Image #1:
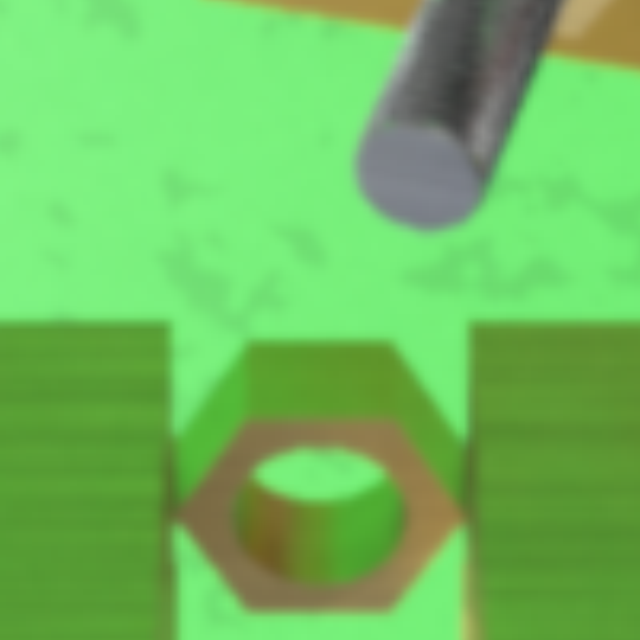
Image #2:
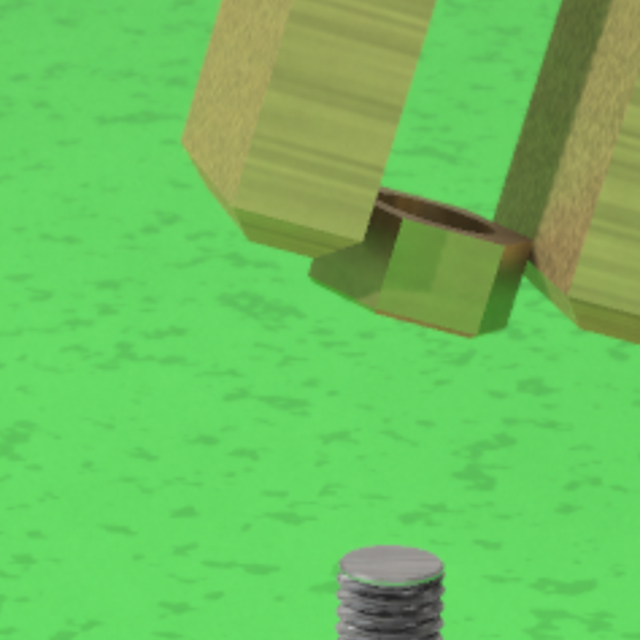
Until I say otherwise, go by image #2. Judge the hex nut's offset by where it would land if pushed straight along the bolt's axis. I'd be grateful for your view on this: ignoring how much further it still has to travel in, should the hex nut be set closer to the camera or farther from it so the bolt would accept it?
farther

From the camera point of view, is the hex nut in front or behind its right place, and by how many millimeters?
In front, 1.4 mm

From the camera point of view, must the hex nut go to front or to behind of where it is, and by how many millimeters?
To behind, 1.4 mm

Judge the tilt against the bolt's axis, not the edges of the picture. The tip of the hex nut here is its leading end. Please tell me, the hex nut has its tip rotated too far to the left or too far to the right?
Too far to the left.

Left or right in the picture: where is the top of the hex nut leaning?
Right

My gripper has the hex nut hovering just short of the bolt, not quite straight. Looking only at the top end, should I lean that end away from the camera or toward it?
Toward the camera.

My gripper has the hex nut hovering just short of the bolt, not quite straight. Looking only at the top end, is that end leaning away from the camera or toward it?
Away from the camera.

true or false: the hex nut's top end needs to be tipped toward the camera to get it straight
true
